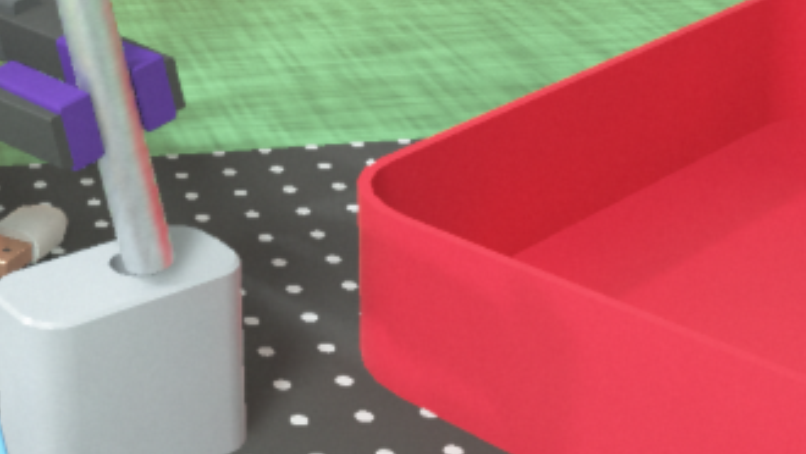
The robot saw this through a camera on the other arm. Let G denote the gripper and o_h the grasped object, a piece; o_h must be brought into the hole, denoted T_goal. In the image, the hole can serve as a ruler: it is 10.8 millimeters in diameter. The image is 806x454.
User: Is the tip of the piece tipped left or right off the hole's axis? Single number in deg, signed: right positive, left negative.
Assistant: 10

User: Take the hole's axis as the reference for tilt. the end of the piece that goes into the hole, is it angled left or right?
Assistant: right

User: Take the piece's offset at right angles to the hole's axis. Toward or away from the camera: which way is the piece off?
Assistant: Toward the camera

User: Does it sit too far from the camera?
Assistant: No.

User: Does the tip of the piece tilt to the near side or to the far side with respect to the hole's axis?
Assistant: Far side

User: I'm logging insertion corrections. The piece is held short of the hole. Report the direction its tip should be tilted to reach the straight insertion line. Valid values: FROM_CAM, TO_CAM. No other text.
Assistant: TO_CAM
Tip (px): [149, 260]
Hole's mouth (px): [136, 263]
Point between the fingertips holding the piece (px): [119, 113]
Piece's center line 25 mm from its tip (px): [120, 145]
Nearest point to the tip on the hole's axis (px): [135, 250]
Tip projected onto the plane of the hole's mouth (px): [149, 273]
